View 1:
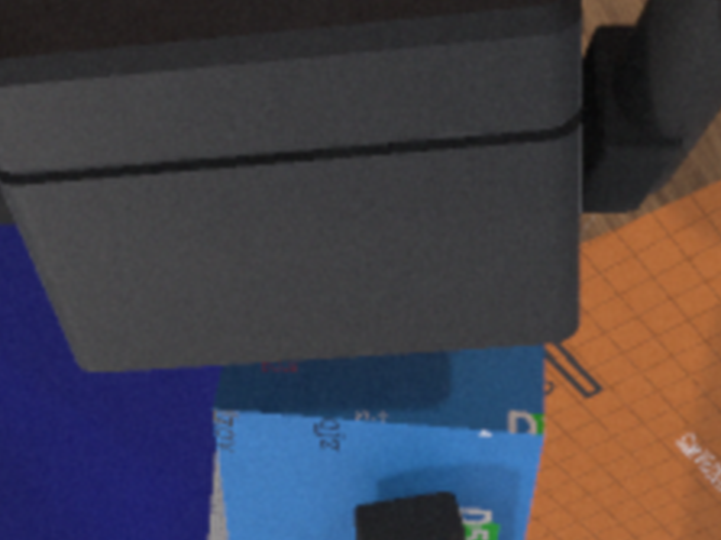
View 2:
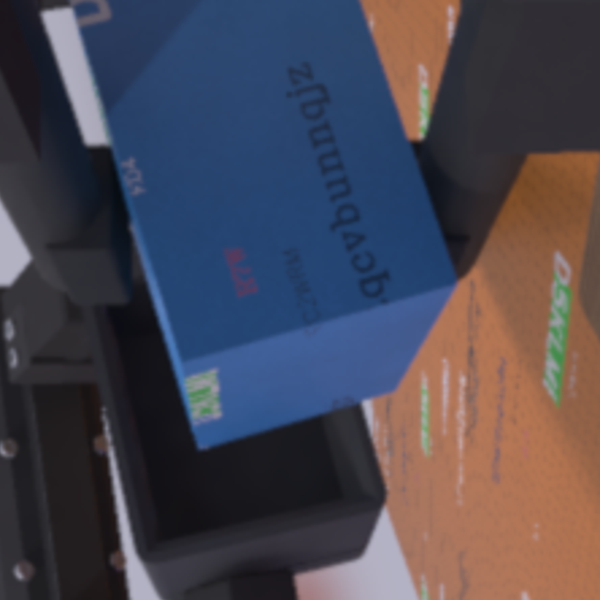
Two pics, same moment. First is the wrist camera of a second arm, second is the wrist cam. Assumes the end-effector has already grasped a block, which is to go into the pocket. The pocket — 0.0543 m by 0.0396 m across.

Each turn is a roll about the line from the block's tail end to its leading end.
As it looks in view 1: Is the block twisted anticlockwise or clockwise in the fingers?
Clockwise

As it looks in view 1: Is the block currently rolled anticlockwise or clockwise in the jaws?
Clockwise

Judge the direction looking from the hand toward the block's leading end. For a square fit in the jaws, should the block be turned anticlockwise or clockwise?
Clockwise

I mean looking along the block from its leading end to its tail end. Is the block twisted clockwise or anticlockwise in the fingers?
Clockwise
